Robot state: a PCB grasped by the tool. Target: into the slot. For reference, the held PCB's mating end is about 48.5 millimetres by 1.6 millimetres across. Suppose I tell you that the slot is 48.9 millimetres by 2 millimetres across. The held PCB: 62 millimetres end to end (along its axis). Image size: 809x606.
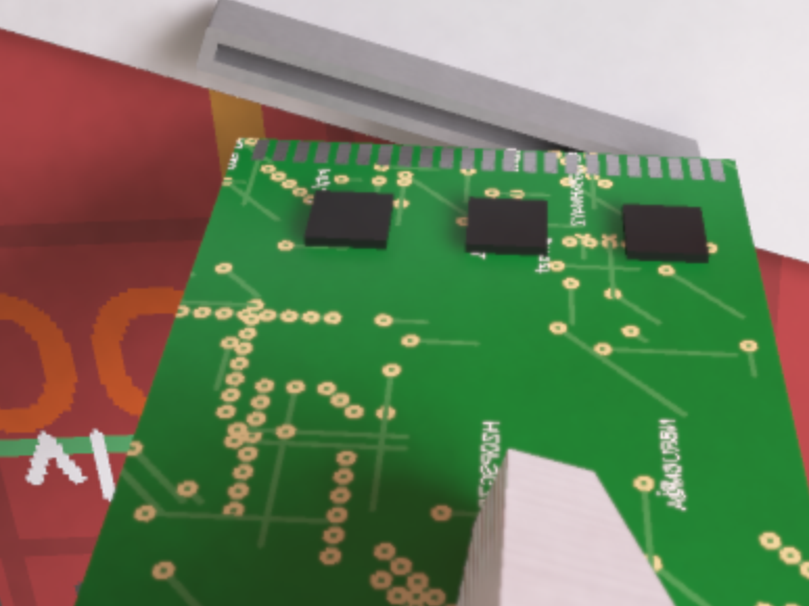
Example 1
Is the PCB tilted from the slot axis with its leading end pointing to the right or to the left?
Right
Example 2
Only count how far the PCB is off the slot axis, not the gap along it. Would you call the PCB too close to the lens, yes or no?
No
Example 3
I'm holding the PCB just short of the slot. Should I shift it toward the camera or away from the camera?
I should shift it toward the camera.
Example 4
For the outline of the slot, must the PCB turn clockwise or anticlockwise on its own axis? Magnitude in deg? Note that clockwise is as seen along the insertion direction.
17.2° clockwise
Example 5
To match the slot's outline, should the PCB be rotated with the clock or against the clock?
with
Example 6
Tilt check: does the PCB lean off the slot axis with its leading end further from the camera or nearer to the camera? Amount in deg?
2.4° nearer
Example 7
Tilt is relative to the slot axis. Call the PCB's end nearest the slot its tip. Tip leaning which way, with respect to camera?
Toward the camera.
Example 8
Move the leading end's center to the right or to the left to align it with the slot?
Left
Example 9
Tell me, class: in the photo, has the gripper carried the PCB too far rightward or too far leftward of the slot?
It has carried it too far rightward.
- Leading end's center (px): [486, 154]
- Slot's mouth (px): [458, 123]
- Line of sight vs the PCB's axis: 32.9°
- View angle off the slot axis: 29.2°
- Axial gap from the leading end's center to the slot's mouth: 2.3 mm
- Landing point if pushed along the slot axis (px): [486, 142]
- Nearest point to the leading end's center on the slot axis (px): [457, 135]
